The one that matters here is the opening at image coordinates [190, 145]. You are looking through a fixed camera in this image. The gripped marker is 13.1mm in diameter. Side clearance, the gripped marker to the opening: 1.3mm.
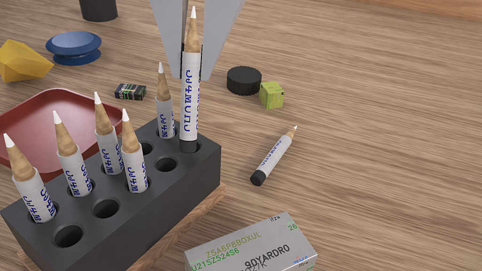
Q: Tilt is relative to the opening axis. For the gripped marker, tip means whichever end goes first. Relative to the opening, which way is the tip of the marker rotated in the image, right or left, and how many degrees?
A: Left, 4.7 degrees
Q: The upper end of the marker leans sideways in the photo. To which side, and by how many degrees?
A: Right, 4.7°
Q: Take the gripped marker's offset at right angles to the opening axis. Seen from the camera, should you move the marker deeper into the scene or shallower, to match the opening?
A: Deeper
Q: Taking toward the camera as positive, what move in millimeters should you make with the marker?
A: -14 mm
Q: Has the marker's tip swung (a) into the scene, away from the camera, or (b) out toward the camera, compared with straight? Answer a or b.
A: b
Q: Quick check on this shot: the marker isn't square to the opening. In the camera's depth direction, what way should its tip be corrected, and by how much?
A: Away from the camera, 21.3°
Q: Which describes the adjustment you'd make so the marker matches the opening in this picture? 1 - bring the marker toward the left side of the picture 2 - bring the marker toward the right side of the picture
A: 2
